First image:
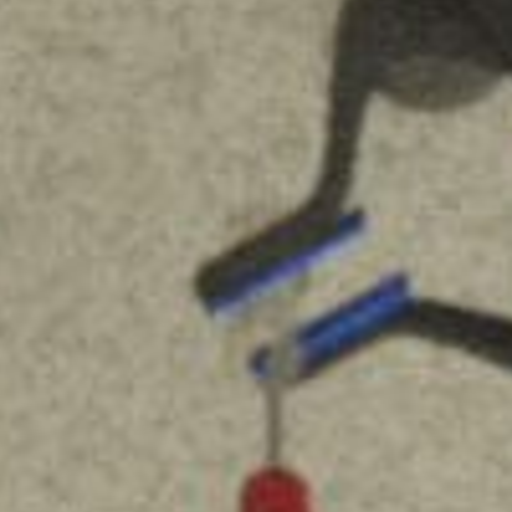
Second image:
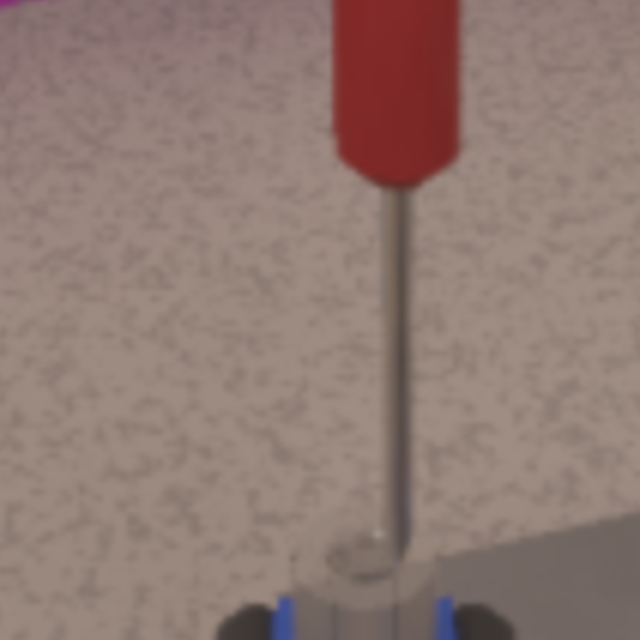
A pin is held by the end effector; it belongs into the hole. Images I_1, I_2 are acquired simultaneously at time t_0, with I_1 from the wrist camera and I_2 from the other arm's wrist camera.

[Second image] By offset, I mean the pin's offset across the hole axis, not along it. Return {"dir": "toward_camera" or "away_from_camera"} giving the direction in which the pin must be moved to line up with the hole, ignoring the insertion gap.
{"dir": "away_from_camera"}
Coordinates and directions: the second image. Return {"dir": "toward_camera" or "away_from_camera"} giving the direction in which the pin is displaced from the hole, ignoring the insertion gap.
{"dir": "toward_camera"}
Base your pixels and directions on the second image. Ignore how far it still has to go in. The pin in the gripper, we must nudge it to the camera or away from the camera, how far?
Away from the camera, 3.1 mm.
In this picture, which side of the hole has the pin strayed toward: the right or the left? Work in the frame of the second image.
It has strayed toward the right.
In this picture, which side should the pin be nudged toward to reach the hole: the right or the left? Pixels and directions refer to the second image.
It should be nudged toward the left.
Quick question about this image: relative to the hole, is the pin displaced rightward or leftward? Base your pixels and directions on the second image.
It's displaced rightward.
